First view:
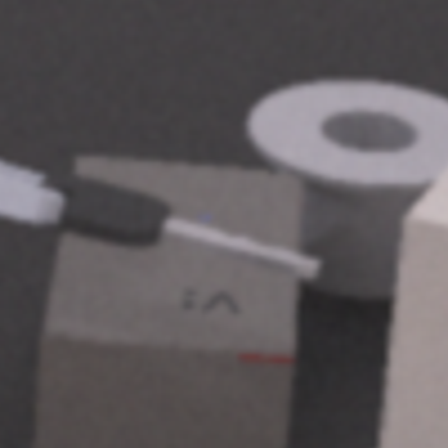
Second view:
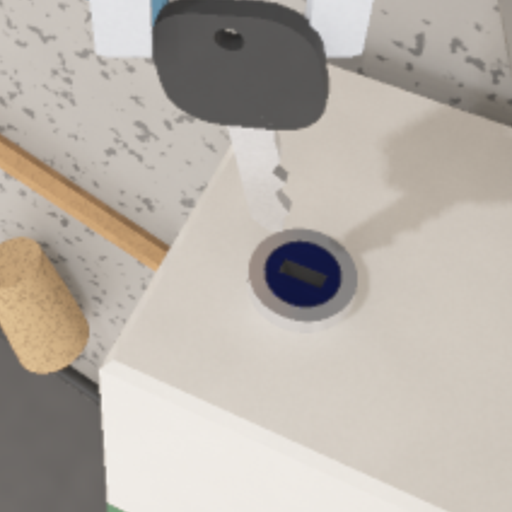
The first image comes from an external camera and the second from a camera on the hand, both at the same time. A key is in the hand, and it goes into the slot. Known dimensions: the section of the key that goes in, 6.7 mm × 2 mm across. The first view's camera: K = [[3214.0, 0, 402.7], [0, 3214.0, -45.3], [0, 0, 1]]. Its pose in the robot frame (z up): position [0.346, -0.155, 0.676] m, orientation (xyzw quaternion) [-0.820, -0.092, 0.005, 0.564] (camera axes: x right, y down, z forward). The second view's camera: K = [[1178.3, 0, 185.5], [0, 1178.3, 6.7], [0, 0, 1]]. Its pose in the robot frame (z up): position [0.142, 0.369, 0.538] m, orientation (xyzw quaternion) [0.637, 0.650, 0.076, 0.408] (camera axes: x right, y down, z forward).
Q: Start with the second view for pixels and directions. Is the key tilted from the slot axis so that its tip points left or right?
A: Right
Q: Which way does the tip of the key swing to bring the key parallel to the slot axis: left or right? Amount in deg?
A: 11 degrees left
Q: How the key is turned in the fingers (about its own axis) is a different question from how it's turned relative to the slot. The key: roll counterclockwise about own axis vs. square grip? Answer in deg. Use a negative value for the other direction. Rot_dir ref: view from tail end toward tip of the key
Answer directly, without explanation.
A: -15
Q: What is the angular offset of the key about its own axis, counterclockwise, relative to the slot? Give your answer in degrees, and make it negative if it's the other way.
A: 10
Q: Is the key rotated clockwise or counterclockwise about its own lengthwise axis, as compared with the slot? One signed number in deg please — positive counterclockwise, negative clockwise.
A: 10
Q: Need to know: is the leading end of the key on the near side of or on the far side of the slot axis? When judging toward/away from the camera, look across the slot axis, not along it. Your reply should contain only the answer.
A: Near side
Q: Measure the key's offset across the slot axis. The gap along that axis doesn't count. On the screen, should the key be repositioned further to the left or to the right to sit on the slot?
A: It should be repositioned further to the right.
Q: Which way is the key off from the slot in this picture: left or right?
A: left
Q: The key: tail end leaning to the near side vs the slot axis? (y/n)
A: Yes
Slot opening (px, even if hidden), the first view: (413, 304)
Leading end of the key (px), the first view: (317, 269)
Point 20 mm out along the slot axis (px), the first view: (299, 276)
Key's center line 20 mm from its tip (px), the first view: (200, 237)
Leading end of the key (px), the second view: (276, 226)
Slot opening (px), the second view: (302, 273)
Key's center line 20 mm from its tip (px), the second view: (258, 146)
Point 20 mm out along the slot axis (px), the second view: (314, 198)
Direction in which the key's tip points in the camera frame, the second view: [0.18, 0.69, 0.70]
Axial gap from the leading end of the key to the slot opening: 16 mm
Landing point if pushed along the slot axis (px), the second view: (269, 284)
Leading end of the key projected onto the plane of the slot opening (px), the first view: (407, 292)
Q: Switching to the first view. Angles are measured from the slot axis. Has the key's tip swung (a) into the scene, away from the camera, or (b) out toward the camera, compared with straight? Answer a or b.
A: a
